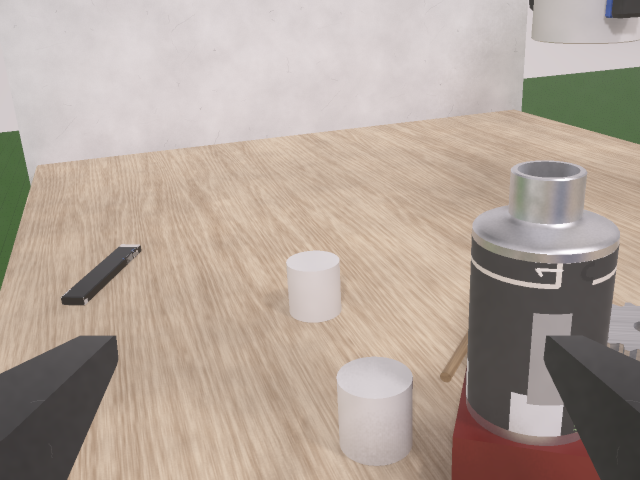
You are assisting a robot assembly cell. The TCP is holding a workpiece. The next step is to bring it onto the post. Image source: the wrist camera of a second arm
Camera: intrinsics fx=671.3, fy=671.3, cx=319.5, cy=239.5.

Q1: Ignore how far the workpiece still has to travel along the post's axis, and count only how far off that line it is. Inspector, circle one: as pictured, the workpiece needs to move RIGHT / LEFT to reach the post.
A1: Left
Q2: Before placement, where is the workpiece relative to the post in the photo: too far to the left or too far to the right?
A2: It's too far to the right.
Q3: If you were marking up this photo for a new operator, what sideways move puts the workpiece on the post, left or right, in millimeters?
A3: Left, 7.6 mm
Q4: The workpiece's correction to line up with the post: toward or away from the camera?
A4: Away
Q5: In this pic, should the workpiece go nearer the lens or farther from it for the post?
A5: Farther
